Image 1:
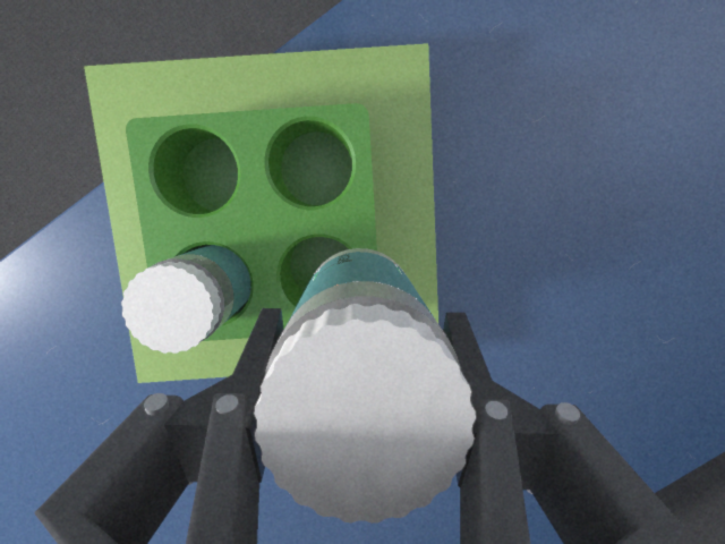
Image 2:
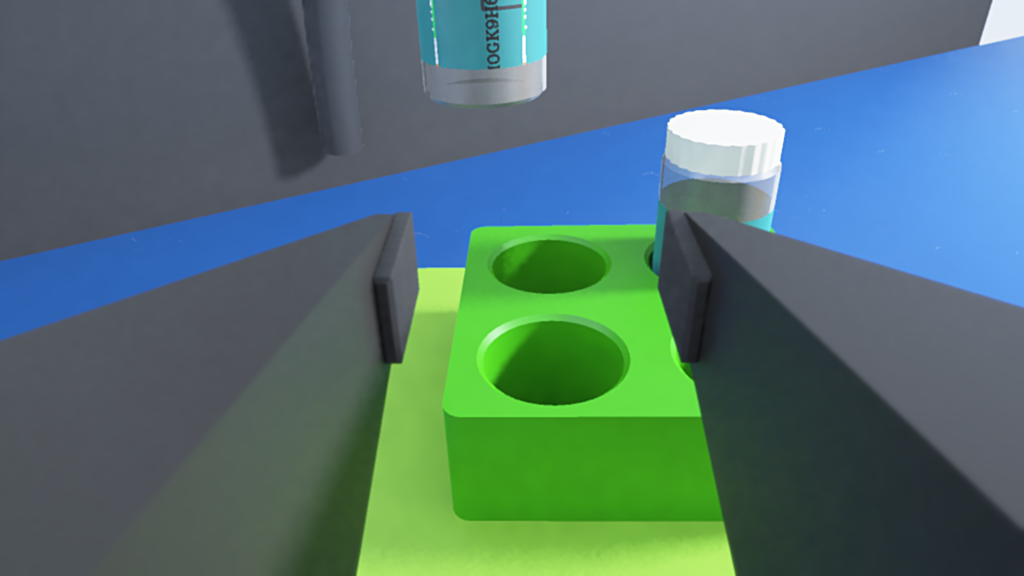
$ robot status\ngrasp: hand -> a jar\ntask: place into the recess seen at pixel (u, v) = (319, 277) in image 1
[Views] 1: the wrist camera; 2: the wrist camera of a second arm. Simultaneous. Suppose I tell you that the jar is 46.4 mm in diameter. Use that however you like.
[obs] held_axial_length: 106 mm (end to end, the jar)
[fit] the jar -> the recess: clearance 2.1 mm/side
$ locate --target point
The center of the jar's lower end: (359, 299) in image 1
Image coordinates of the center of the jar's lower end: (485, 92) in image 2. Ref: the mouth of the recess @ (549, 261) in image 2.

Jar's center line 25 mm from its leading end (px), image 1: (360, 314)
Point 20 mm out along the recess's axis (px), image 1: (317, 283)
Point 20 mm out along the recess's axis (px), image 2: (549, 220)
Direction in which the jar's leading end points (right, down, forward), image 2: [0.03, 0.86, 0.52]
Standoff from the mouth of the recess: 76 mm
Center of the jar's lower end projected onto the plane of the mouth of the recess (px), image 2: (493, 265)
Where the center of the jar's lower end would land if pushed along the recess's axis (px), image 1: (358, 270)
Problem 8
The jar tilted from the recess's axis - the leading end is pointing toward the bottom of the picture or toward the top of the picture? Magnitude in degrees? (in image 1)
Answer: 0.0 deg
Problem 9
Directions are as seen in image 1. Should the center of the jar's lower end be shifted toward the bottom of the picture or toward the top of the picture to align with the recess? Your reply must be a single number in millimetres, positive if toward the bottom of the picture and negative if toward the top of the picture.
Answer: +4
